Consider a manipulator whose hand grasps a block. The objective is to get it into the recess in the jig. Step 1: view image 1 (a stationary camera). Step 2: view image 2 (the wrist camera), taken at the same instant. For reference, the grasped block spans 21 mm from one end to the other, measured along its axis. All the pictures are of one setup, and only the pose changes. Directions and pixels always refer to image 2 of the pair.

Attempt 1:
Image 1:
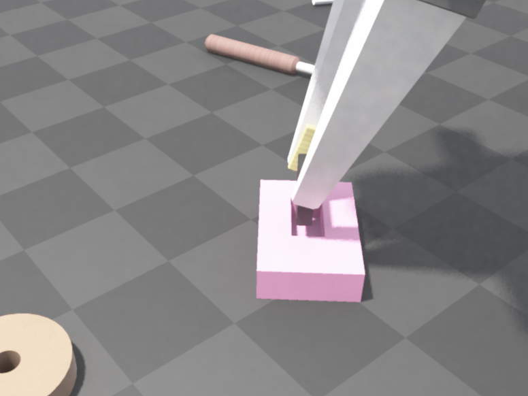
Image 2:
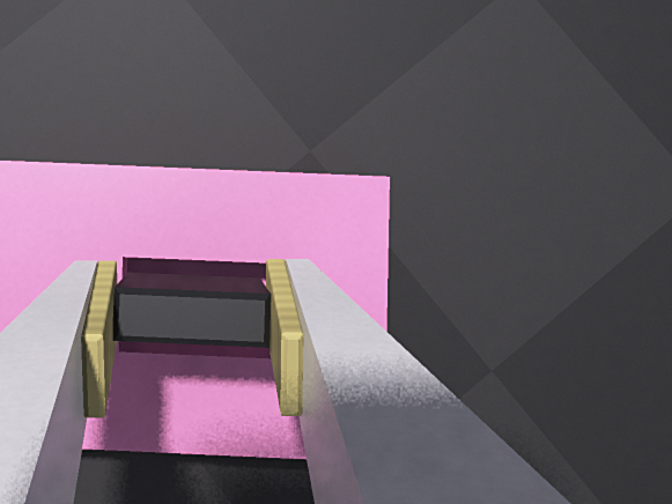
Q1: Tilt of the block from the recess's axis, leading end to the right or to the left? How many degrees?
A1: 0°

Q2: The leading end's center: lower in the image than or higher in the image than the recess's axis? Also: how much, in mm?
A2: Higher, 1.7 mm

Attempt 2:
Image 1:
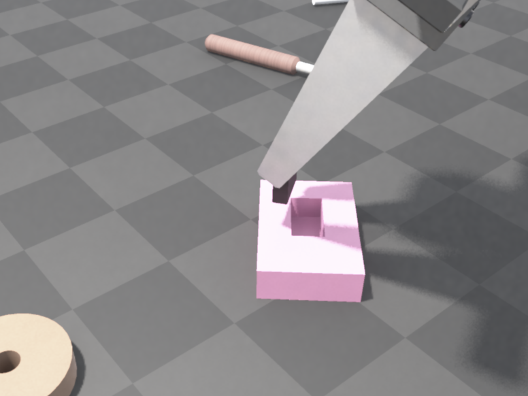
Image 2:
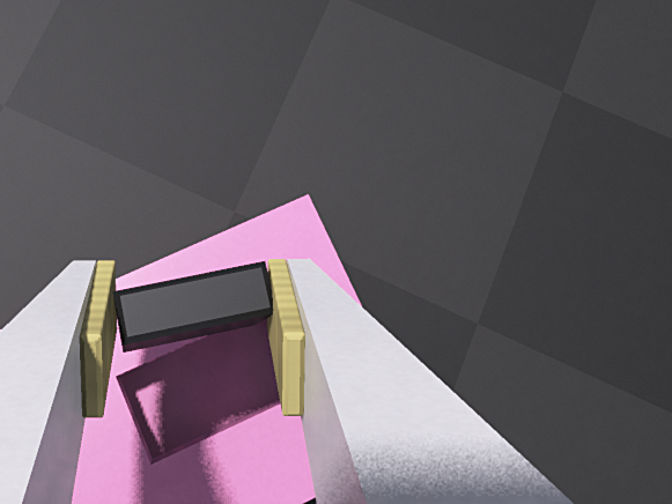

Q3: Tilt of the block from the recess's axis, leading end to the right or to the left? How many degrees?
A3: Left, 2°

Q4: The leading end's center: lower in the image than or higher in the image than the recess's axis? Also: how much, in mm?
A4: Higher, 7.9 mm

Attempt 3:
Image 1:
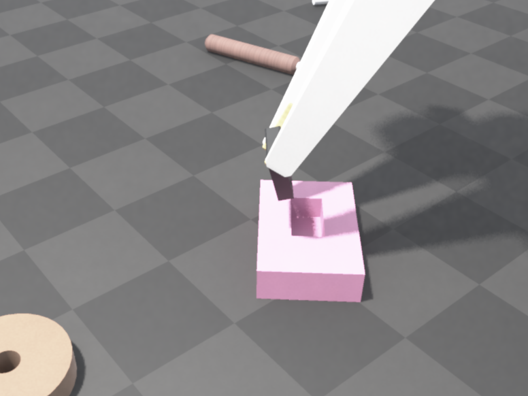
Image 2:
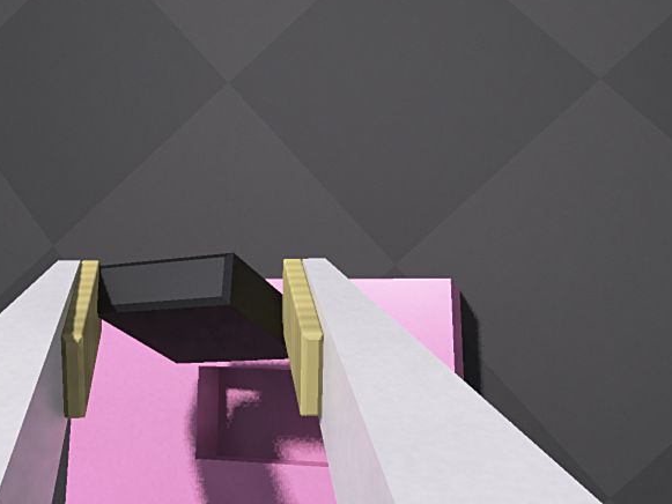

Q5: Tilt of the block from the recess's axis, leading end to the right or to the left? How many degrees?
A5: Right, 8°

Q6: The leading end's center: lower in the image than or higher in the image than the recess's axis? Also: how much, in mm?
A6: Higher, 8.8 mm

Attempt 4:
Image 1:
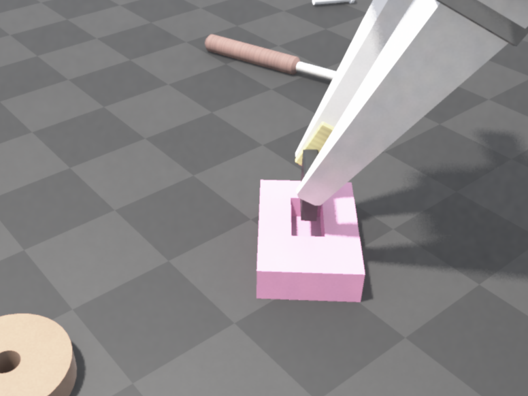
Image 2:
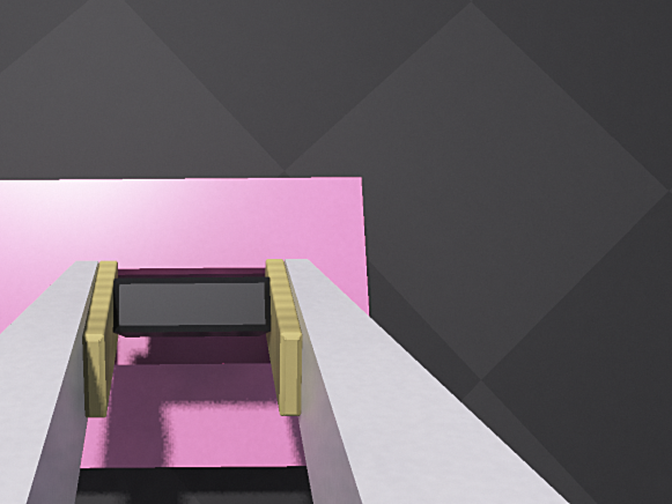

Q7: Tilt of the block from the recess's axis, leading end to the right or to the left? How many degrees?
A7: 0°

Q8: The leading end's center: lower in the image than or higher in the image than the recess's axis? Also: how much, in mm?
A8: 0.0 mm

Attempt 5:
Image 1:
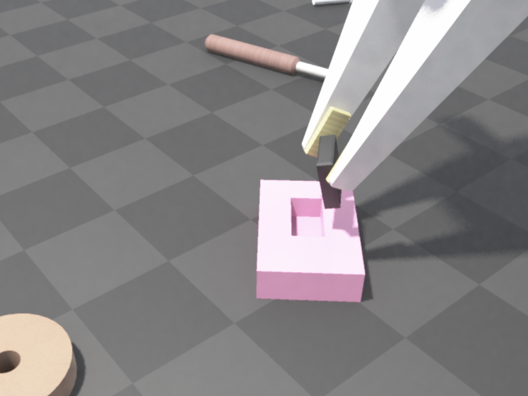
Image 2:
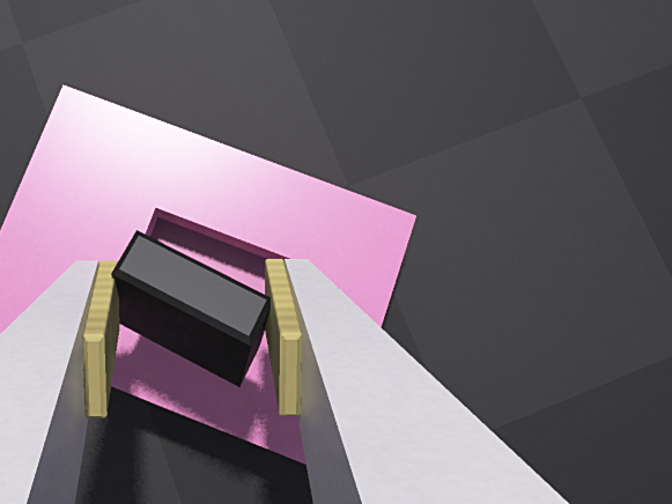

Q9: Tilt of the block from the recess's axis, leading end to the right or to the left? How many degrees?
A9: Left, 1°

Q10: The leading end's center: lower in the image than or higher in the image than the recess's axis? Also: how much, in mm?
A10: Lower, 7.9 mm

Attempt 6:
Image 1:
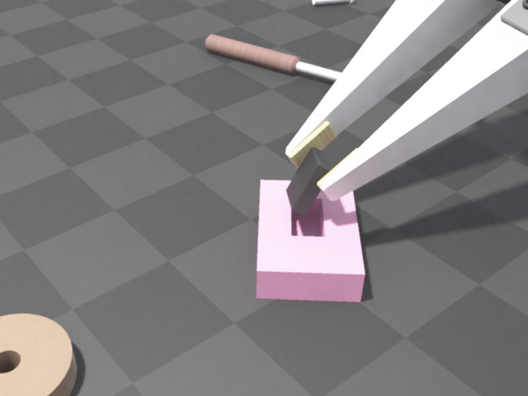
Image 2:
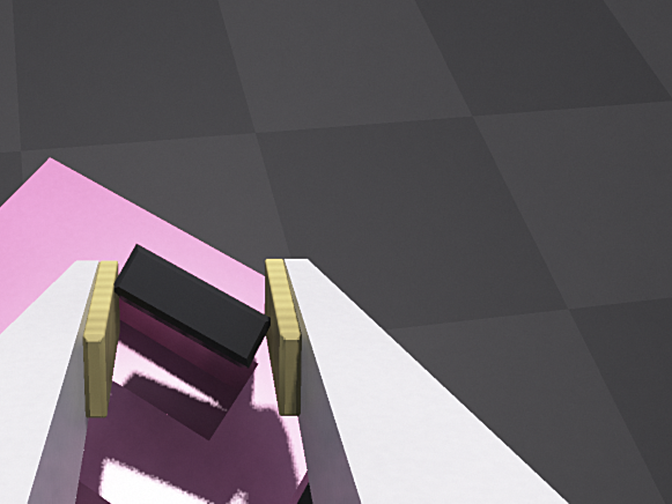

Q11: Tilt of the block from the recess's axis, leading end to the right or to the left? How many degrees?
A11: Right, 1°

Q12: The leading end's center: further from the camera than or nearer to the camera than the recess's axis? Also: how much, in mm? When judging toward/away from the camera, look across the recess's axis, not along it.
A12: Further, 3.5 mm
